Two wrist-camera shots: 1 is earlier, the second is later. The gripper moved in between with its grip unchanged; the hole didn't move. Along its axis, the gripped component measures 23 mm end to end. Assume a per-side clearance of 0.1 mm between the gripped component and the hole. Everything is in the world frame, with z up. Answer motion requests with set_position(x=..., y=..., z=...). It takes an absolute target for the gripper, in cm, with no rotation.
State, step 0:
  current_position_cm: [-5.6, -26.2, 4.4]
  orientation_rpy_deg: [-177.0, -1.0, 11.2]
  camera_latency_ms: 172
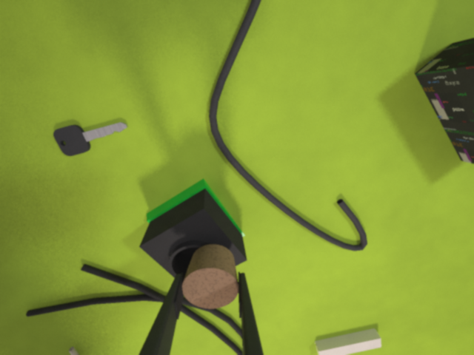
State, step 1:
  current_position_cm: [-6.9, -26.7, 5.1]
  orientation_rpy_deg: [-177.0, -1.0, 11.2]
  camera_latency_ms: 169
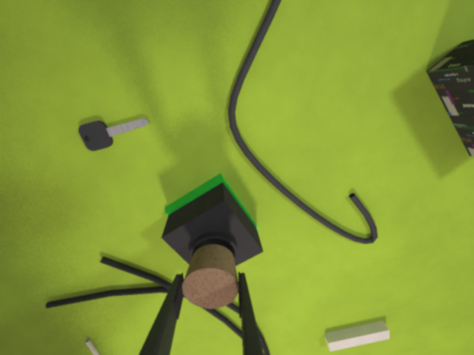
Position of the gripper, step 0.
[-5.6, -26.2, 4.4]
